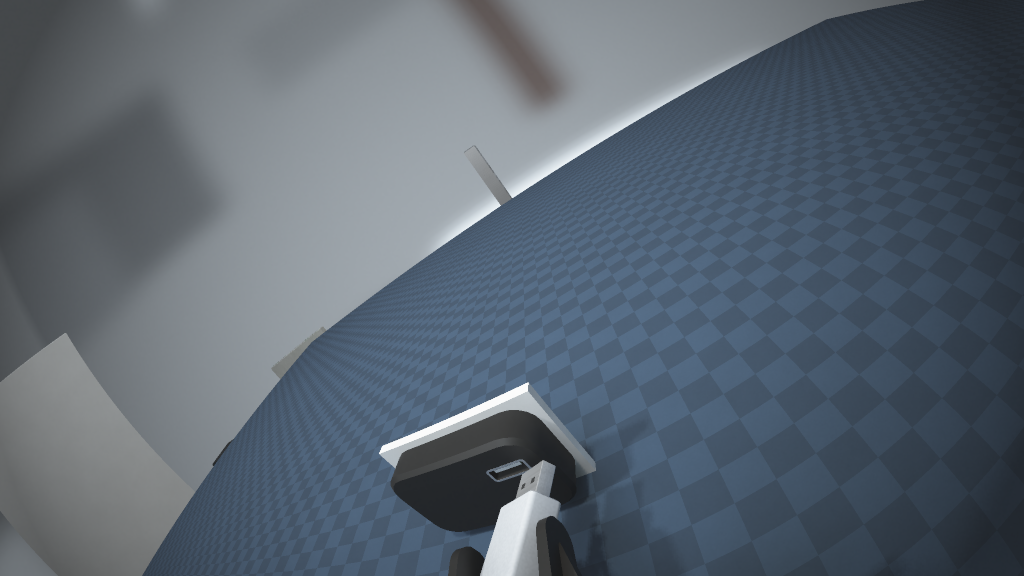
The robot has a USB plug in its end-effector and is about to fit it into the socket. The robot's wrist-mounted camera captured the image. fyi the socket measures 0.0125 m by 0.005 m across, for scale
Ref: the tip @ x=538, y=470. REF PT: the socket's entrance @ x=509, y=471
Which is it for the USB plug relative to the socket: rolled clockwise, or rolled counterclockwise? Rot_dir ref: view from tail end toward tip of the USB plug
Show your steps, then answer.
Across its tip, its midline runs from x=532, y=467 to x=545, y=473
Matched to the socket, that would run from x=534, y=466 to x=542, y=474
So it's rolled about 25° counterclockwise
Answer: counterclockwise
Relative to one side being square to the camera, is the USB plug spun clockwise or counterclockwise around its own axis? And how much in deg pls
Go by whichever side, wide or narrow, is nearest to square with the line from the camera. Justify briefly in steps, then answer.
Across its tip, its midline runs from x=532, y=467 to x=545, y=473
Square to the camera, that would run from x=531, y=468 to x=546, y=471
So it's rolled about 25° clockwise
Answer: clockwise, 25°
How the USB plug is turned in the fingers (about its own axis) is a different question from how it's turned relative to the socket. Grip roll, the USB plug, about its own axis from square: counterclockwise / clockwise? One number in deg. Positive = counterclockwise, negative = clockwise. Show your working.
Across its tip, its midline runs from x=532, y=467 to x=545, y=473
Square in the fingers, that would run from x=534, y=466 to x=542, y=474
So it's rolled about 26° counterclockwise
Answer: 26
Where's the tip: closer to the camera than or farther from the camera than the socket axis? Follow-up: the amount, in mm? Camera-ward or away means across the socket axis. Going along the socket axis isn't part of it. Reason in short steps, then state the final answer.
Tip at x=538, y=470, socket at x=509, y=471
Gap along the axis ≈ 4.1 mm
Pushed straight in, it lands at x=539, y=459
Its miss has a component of 13.1 px closer to the camera
Scale that way ≈ 2.0 px/mm
Offset = 13.1 / 2.0 = 6.6 mm
Answer: closer, 6.6 mm
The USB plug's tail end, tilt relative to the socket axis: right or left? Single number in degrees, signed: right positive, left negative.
-9
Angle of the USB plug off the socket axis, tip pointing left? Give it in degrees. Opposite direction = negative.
-9
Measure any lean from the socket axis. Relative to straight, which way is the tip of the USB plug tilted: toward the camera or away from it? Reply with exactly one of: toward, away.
toward
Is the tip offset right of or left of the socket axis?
right
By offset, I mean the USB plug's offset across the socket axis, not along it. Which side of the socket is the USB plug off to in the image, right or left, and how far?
Right, 8.8 mm
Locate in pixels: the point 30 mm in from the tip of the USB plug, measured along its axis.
x=514, y=563
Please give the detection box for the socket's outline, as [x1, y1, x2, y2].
[488, 460, 530, 480]
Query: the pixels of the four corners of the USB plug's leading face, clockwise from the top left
x=521, y=474, x=543, y=459, x=556, y=465, x=534, y=480
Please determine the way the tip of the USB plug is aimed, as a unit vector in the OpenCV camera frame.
[0.24, -0.51, 0.82]
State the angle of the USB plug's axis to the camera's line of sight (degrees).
59°
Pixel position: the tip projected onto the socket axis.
x=507, y=481
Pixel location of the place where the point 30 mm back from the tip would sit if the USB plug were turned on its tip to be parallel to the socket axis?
x=534, y=561
